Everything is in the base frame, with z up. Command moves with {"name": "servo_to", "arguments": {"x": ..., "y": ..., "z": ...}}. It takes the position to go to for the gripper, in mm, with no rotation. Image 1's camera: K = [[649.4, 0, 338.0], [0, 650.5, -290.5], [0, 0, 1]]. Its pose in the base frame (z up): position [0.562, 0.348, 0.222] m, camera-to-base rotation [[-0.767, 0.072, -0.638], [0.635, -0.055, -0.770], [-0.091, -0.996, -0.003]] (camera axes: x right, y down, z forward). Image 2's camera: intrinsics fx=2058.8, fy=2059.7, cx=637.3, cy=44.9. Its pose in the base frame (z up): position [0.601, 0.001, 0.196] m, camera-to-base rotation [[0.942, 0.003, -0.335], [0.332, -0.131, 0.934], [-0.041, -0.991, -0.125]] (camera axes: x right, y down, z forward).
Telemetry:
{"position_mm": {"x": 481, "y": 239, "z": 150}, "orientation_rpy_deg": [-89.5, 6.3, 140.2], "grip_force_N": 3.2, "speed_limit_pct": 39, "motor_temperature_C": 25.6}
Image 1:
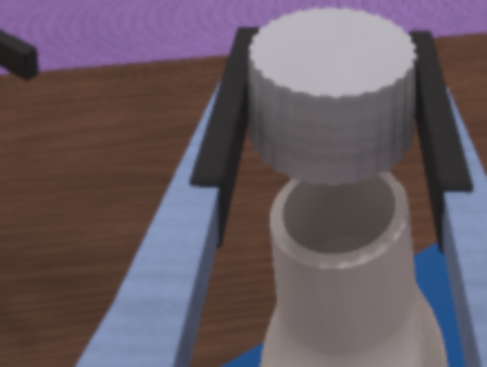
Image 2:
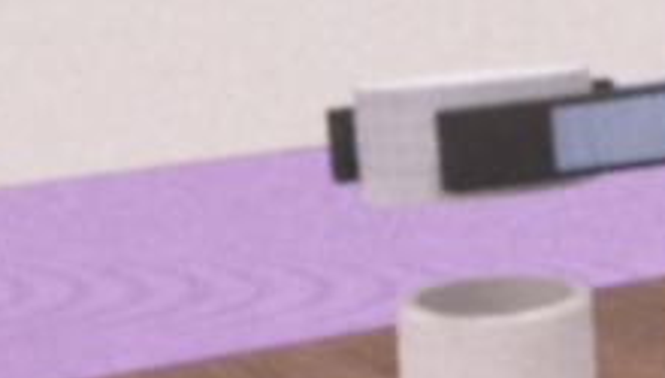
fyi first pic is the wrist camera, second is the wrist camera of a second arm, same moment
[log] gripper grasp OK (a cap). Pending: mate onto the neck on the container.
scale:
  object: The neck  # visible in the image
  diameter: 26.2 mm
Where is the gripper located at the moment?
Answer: {"x": 481, "y": 239, "z": 150}
